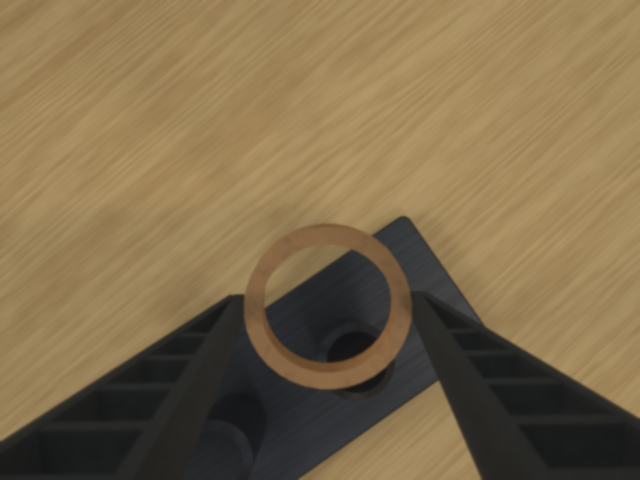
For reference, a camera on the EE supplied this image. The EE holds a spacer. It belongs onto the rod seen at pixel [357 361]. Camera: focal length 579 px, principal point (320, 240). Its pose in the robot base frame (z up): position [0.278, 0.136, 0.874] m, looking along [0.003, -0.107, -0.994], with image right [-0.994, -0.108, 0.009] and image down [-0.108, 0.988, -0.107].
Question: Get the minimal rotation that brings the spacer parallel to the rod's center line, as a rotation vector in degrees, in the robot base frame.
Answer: [16, 1, 0]
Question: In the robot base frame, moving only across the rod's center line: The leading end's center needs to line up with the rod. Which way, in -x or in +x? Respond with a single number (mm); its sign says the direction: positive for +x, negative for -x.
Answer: -8
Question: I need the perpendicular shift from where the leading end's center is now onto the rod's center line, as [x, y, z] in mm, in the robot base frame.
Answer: [-8.5, 12.7, 0.0]
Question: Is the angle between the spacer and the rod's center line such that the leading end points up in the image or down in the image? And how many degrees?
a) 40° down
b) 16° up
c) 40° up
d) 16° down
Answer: b
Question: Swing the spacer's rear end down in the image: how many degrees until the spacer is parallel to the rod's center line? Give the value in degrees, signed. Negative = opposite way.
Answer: -16
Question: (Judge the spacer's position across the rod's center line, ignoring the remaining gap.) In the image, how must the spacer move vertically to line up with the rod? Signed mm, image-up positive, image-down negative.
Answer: -14 mm
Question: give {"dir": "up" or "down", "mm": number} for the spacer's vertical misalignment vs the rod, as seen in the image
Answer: {"dir": "up", "mm": 14}
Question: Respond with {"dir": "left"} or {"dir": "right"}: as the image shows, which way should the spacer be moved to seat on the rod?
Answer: {"dir": "right"}
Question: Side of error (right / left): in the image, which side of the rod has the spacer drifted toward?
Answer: Left
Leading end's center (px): (327, 302)
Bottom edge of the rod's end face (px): (357, 393)
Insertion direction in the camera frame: [-0.01, 0.11, 0.99]
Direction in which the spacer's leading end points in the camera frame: [0.01, -0.17, 0.98]
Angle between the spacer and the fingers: 0°
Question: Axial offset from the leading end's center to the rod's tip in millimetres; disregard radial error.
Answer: Can't tell exactly when looking along the axis: roughly 9 to 24 mm. A look from the side would help.
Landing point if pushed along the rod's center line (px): (326, 302)
